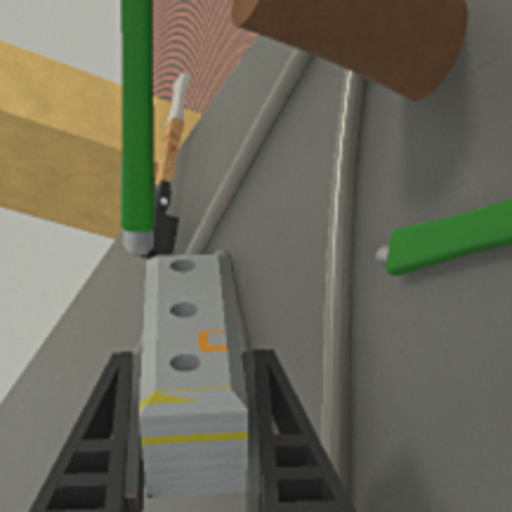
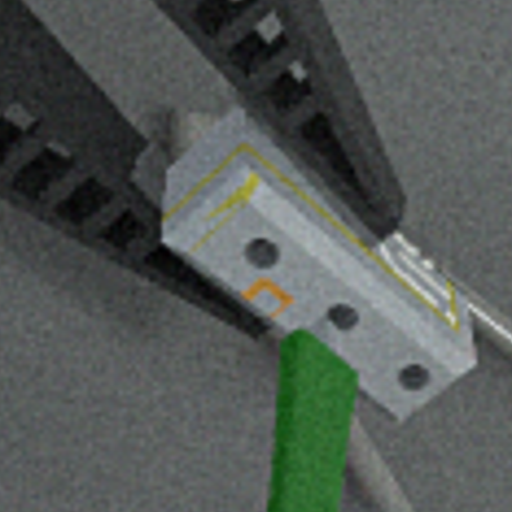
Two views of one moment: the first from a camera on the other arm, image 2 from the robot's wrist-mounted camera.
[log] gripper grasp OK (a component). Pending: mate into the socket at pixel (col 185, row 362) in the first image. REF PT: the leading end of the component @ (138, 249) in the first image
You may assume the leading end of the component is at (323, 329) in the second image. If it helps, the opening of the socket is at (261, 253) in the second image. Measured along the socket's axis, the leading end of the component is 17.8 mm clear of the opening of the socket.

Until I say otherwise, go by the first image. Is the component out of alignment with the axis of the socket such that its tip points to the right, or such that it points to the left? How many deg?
left, 4°
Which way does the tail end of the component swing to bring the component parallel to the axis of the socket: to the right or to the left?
left
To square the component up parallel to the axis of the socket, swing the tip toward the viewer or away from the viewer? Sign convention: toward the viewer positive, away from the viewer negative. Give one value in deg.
4
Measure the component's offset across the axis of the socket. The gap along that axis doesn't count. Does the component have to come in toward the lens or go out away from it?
in
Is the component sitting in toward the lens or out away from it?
out
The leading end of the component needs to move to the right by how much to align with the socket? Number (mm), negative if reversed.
5.8
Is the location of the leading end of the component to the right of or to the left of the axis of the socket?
left
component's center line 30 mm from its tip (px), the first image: (137, 46)
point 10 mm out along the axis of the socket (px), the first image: (182, 309)
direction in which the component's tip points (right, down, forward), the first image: [-0.12, 0.77, 0.63]
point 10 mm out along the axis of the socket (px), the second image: (262, 298)
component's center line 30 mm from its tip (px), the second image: (305, 492)
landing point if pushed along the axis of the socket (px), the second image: (318, 247)
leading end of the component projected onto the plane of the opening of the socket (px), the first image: (146, 346)
